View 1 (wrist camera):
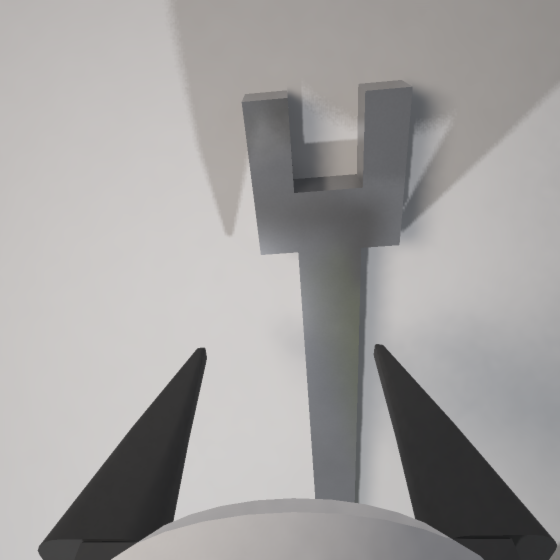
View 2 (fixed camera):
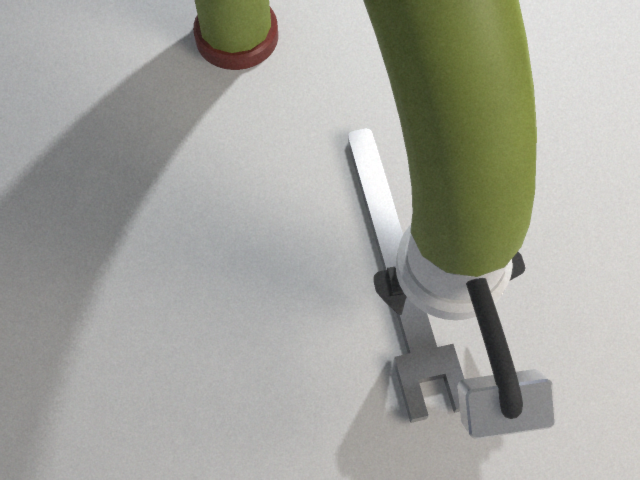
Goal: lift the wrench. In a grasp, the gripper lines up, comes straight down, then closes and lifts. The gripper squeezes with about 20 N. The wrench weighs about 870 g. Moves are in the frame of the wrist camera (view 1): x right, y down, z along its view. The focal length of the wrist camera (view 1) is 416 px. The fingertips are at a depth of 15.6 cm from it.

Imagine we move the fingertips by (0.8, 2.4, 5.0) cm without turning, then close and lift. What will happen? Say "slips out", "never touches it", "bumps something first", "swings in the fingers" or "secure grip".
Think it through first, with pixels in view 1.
Open fingertips: (240, 383) and (367, 381)
Their height above the table: 0.8 cm
Way in: clear.
The fingers overlap it by 0.6 cm from their tips.
Width at the pads: 2.3 cm
Once gripped, the pads press on it head-on.
Weight: about 870 g
Center of mass: (331, 376), 0.3 cm horizontally from the middle of where it's gripped
The pads can hold that.
Answer: secure grip
